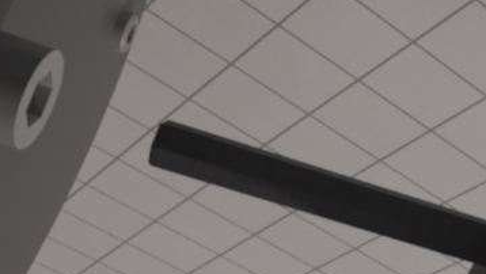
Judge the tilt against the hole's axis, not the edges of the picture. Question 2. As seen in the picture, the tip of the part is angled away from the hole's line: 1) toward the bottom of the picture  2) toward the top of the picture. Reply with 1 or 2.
1
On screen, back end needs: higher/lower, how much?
Lower, 2°
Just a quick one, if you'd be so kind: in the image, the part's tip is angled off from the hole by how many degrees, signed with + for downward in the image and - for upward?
+2°
